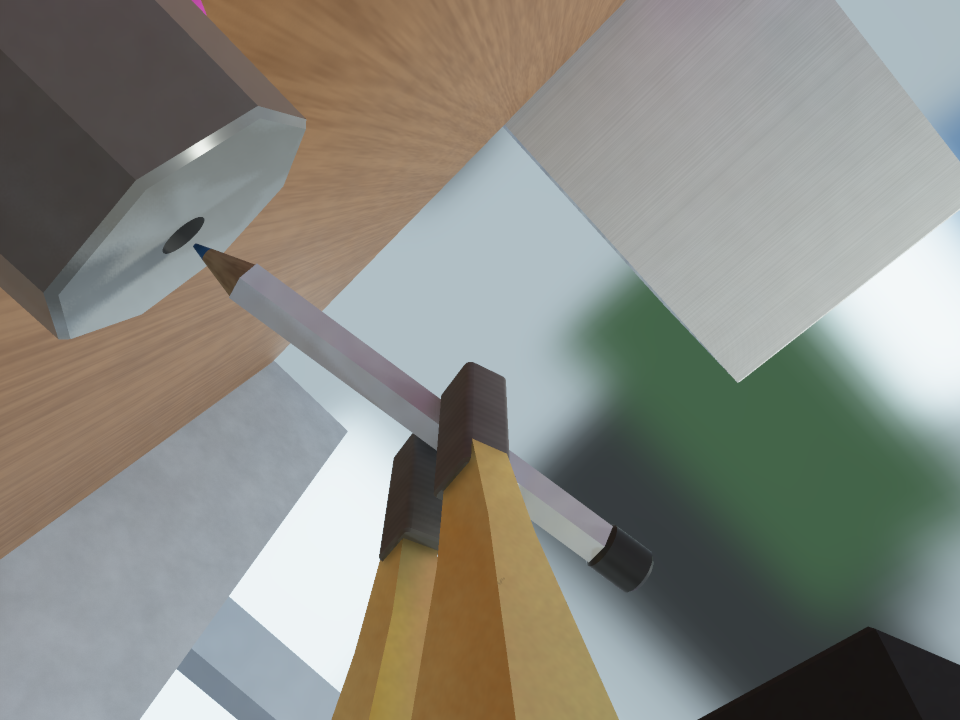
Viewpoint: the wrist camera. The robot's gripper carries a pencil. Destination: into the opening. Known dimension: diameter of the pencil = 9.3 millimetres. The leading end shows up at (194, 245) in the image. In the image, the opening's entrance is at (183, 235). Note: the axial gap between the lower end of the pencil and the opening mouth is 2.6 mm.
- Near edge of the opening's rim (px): (177, 229)
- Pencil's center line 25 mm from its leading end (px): (304, 326)
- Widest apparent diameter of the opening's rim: 53 px
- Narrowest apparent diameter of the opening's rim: 16 px
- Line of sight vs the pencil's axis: 67.0 degrees
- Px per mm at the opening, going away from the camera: 1.7
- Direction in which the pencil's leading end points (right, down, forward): [-0.80, -0.60, -0.03]
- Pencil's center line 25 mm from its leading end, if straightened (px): (294, 341)
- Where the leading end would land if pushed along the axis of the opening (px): (184, 235)
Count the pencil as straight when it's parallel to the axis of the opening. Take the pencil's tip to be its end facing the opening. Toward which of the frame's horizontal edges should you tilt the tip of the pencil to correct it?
Toward the top edge
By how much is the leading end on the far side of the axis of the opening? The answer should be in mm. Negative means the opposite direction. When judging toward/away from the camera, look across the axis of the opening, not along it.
0.1
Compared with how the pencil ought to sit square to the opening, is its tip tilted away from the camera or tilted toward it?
Away from the camera
